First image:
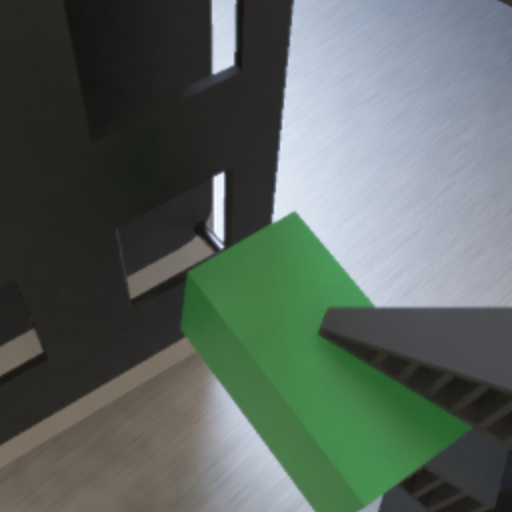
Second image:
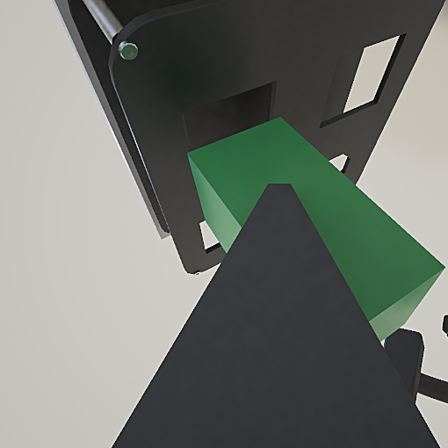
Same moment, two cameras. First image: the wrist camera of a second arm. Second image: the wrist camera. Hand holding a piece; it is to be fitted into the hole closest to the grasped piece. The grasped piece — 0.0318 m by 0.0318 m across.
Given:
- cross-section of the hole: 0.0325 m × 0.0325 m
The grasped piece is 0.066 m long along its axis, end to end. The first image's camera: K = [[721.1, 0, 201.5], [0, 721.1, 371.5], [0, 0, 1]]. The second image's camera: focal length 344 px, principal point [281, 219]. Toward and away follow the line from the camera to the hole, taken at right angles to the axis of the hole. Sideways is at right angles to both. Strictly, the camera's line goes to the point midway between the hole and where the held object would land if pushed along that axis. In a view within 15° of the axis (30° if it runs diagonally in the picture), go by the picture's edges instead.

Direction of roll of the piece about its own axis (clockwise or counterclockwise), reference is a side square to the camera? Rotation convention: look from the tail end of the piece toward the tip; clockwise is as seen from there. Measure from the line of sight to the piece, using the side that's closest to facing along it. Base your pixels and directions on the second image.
Clockwise
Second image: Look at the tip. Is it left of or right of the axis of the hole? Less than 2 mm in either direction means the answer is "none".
Left
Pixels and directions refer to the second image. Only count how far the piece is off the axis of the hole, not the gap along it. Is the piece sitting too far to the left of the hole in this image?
Yes
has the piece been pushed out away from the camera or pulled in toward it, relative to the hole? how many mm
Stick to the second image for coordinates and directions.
pulled in toward the camera, 2.6 mm
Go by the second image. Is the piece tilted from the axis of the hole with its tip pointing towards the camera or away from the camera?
Away
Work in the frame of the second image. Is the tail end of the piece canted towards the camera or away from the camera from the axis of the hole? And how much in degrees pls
10° towards
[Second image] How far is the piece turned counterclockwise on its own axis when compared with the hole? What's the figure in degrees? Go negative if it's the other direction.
0
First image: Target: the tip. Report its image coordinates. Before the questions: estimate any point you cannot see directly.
[234, 273]
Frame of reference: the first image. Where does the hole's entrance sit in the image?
[179, 243]
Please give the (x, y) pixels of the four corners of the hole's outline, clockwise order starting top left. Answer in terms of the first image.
[119, 230], [230, 172], [228, 254], [133, 307]
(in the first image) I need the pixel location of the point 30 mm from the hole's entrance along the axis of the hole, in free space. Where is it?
[246, 320]
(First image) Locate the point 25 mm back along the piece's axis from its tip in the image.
[293, 347]
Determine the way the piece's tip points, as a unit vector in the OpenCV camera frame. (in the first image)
[-0.57, -0.78, 0.26]
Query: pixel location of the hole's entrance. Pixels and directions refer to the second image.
[233, 134]
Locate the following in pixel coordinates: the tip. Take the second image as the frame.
[240, 172]
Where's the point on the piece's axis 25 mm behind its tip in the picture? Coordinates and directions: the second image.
[281, 221]
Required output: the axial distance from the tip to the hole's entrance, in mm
16.3
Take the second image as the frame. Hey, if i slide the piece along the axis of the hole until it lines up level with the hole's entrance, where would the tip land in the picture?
[217, 140]
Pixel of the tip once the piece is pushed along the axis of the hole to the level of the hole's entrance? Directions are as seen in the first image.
[199, 233]
